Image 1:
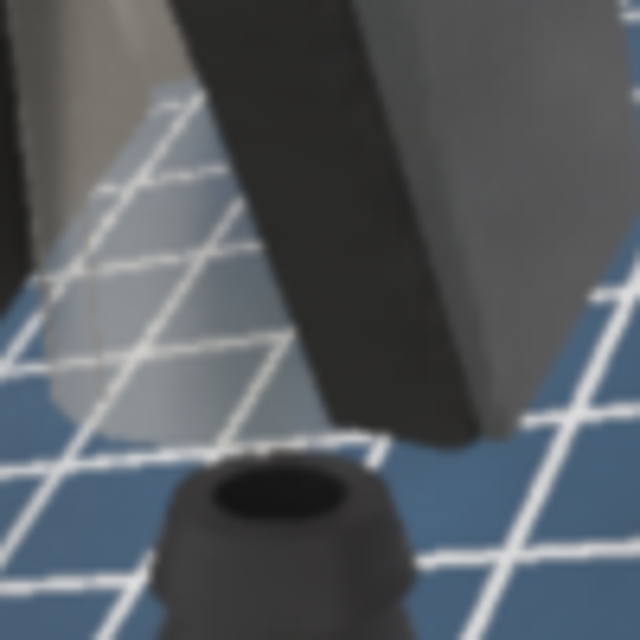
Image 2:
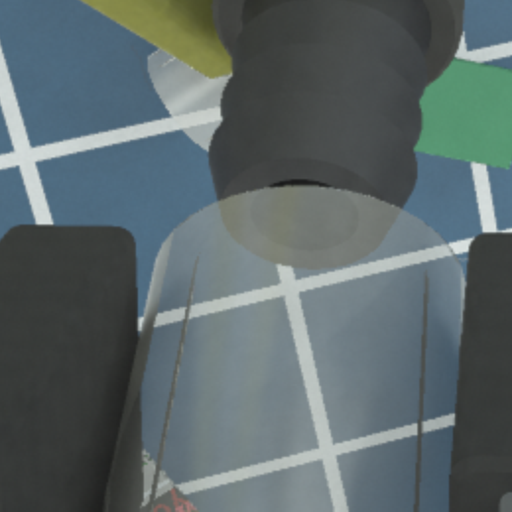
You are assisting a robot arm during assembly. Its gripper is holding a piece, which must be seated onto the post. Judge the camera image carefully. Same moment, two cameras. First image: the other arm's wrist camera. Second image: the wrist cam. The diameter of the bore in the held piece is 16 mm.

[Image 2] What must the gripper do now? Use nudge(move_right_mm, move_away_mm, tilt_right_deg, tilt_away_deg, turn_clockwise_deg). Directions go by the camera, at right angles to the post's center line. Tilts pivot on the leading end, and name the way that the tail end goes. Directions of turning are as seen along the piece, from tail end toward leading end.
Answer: nudge(-1.2, 1.1, -2, -1, 0)
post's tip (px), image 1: (280, 492)
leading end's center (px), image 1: (246, 379)
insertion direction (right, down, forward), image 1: [0.02, 0.84, 0.55]
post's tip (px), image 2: (304, 215)
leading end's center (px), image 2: (311, 284)
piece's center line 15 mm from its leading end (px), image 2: (287, 489)
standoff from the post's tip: 6.7 mm
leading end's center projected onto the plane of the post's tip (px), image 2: (323, 208)
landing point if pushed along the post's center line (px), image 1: (251, 493)
